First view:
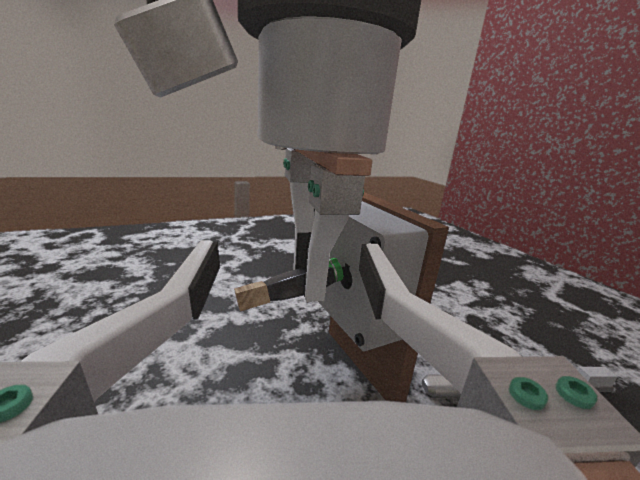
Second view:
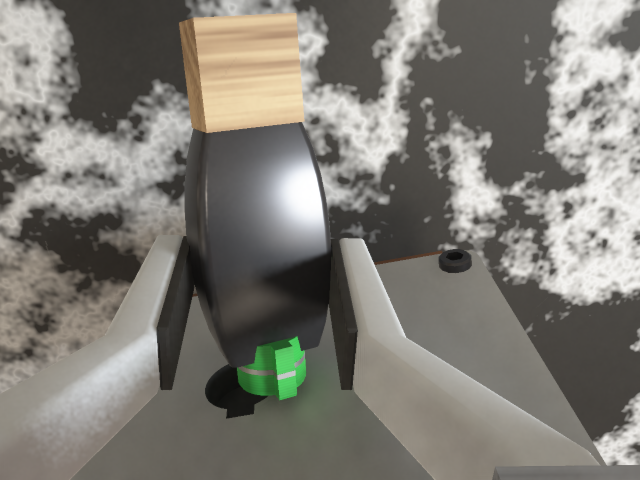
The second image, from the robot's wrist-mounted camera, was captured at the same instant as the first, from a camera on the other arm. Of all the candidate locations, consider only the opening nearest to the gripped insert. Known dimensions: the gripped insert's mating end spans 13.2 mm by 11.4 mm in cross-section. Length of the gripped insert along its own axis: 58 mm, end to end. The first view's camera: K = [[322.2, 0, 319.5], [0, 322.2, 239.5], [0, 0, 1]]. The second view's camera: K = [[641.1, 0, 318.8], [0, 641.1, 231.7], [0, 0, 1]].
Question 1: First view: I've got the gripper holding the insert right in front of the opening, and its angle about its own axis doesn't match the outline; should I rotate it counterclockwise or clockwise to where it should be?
Rotate it 21° clockwise.
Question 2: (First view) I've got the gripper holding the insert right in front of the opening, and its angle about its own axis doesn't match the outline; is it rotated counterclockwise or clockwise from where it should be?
It's rotated 21° counterclockwise from where it should be.
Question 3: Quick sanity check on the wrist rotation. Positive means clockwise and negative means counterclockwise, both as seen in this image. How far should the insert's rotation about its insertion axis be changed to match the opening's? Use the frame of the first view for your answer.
21°
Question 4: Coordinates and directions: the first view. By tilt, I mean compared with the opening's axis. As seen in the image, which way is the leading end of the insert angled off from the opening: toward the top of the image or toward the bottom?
top
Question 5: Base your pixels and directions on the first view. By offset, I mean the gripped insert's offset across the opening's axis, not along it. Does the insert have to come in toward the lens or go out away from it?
in
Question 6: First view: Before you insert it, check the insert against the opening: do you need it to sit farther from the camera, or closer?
Closer
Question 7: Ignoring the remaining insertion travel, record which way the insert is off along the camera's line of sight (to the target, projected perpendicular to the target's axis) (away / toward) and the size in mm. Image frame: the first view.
Away, 3.7 mm
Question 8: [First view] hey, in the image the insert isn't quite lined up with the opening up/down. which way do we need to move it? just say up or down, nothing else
down
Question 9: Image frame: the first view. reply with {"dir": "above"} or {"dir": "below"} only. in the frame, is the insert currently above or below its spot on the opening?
{"dir": "above"}
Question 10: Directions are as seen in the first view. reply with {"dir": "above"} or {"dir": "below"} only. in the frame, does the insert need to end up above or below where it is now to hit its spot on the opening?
{"dir": "below"}
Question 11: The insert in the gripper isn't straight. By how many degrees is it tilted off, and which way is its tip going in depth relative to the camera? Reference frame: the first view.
10°, tip toward the camera
